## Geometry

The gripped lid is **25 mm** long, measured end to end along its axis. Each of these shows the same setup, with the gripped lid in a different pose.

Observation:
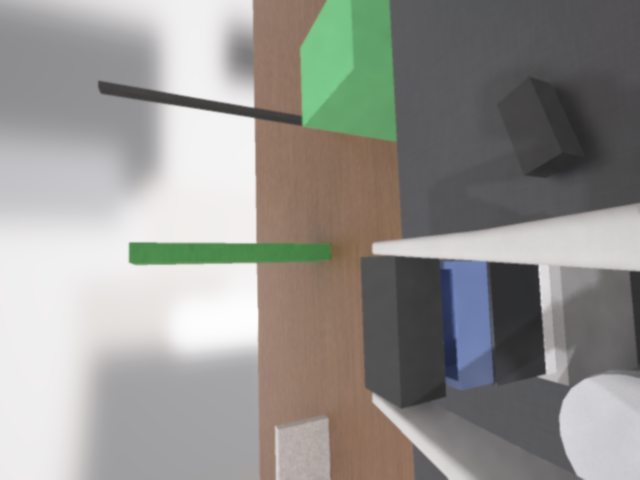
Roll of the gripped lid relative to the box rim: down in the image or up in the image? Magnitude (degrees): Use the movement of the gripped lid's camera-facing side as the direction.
1° down
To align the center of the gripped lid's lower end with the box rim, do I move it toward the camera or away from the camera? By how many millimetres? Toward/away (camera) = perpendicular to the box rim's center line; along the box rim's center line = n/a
2 mm toward

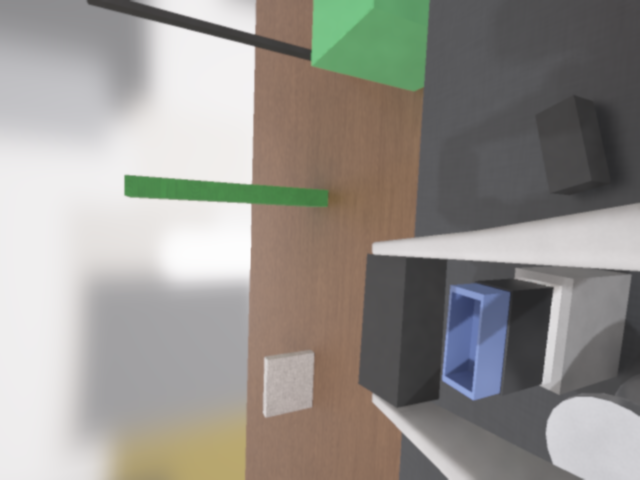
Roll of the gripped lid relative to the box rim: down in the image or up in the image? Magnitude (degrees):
6° up
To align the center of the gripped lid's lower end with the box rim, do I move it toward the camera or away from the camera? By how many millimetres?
14 mm away

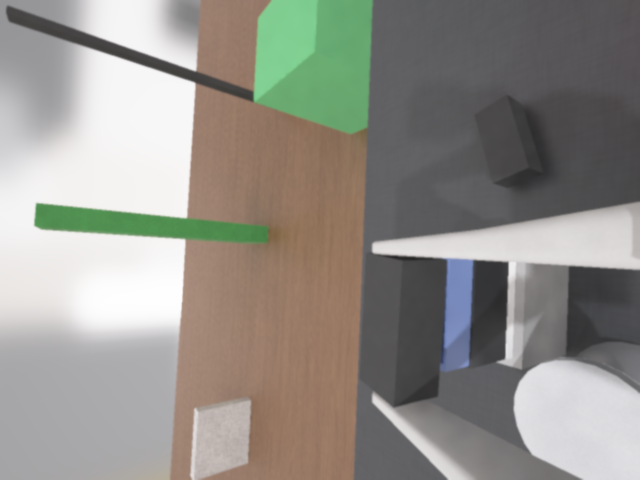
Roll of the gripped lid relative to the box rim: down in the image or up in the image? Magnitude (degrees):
5° down
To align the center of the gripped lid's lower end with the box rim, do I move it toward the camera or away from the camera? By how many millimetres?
7 mm away

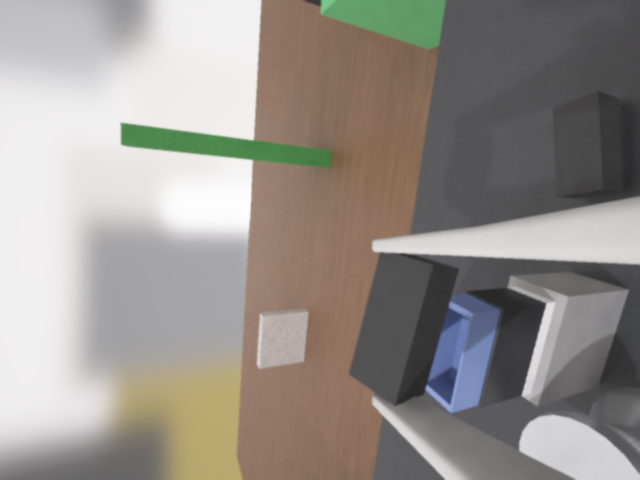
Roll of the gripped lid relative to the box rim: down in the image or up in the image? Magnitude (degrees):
2° up
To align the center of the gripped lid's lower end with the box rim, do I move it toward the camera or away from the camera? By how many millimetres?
13 mm away

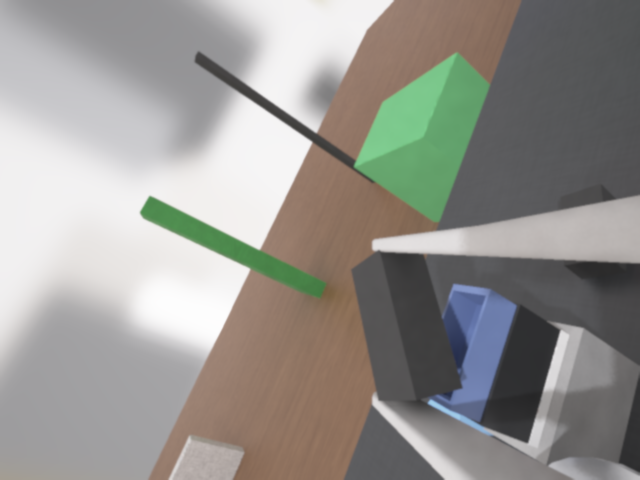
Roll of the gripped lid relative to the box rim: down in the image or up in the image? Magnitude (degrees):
23° up
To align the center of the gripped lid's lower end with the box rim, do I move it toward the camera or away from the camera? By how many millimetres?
5 mm toward

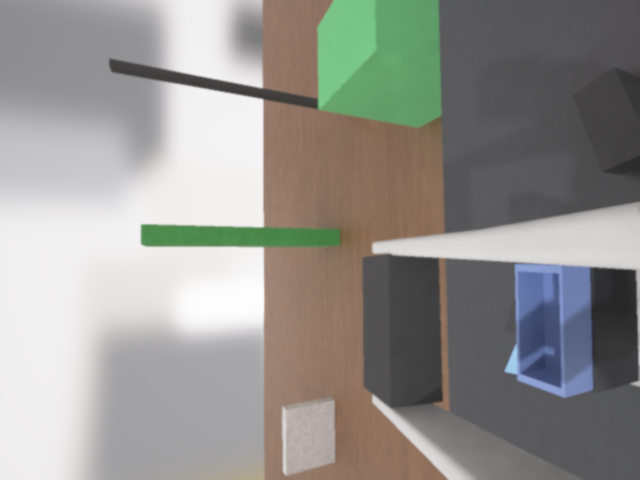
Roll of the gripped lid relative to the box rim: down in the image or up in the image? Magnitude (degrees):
3° up
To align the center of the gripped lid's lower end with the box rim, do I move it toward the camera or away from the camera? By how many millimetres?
21 mm toward

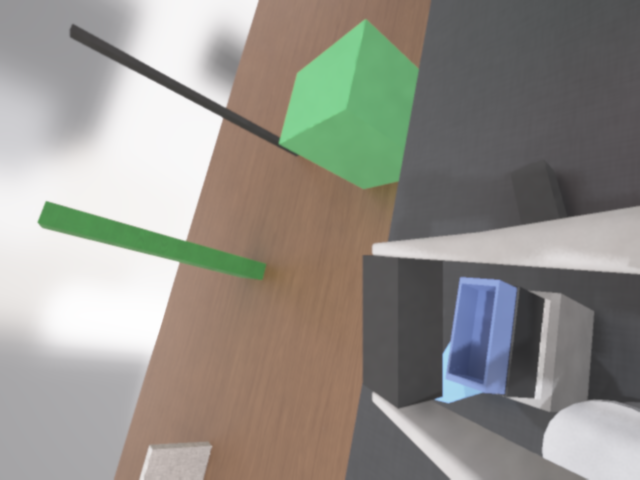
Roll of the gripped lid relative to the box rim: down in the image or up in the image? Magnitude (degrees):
2° down
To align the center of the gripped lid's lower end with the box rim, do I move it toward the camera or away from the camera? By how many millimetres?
3 mm toward

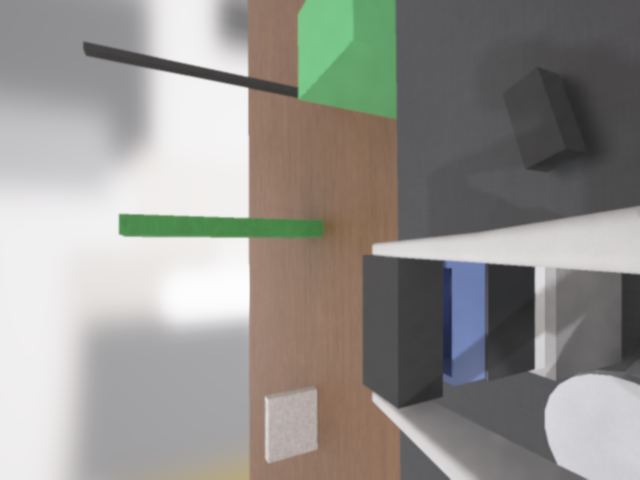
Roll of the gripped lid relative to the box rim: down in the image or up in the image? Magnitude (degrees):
0°
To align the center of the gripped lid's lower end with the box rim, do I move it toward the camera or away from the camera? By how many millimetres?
0 mm
